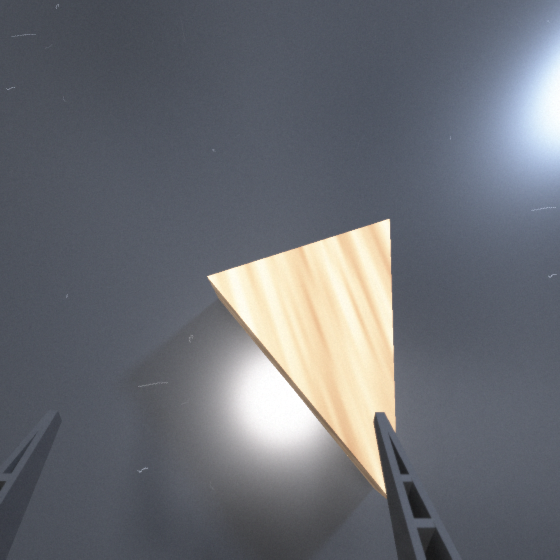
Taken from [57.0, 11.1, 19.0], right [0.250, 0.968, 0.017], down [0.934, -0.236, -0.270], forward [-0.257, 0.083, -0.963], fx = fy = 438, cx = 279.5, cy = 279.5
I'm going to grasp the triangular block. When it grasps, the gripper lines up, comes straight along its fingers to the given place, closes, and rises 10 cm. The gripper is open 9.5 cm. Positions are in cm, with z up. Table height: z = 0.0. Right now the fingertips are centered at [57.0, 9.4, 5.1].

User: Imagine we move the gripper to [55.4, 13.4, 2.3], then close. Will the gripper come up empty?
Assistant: No
